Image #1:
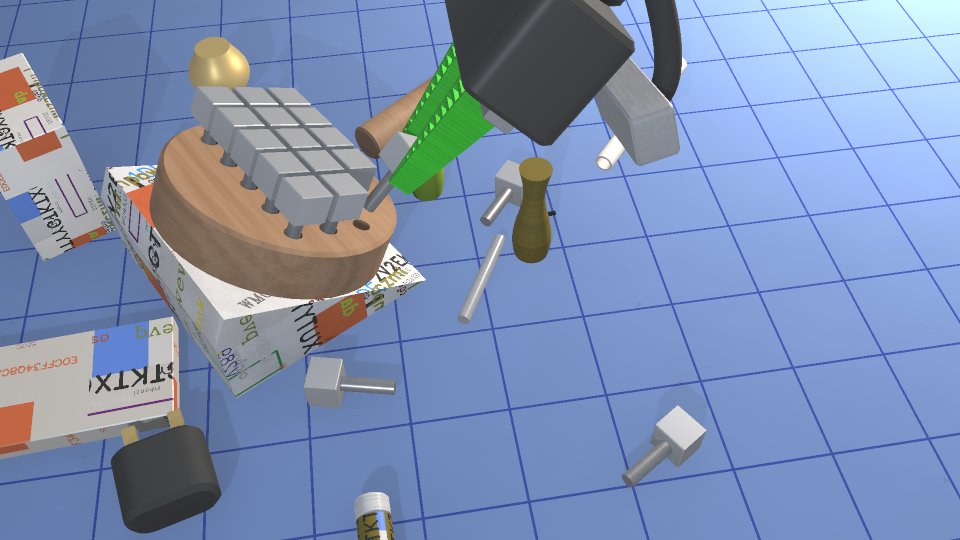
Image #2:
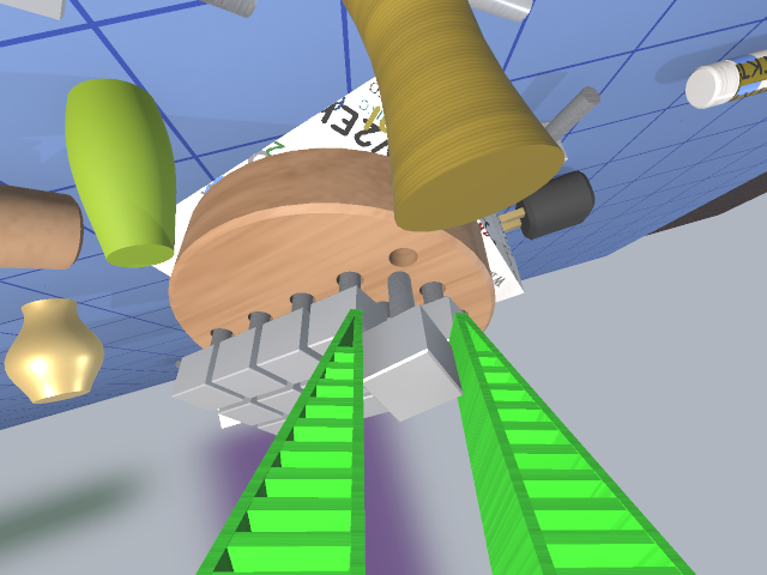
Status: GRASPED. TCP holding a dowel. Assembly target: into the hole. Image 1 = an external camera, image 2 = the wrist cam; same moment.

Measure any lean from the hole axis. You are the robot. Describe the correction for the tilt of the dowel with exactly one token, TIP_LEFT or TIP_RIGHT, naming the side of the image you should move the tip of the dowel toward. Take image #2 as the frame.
TIP_RIGHT

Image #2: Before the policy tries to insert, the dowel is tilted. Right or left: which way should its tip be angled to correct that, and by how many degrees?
Right, 2 degrees

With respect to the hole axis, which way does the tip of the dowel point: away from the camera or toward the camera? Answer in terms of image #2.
Away

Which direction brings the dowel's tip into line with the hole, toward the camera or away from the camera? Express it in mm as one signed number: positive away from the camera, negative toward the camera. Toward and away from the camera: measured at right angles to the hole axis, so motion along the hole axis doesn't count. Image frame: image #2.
1
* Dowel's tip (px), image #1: (367, 207)
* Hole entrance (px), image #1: (361, 224)
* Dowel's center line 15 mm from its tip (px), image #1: (384, 186)
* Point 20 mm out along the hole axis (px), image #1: (372, 193)
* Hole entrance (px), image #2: (403, 257)
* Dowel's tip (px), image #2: (399, 280)
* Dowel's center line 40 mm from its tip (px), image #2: (411, 376)
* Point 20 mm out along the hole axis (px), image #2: (407, 307)
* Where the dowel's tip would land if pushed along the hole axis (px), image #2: (397, 256)
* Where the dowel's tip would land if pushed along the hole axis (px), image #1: (362, 223)

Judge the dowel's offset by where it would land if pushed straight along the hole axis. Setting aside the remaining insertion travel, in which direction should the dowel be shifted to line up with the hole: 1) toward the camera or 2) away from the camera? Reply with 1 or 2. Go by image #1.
1

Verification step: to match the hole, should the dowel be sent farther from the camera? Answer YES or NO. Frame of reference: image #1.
NO
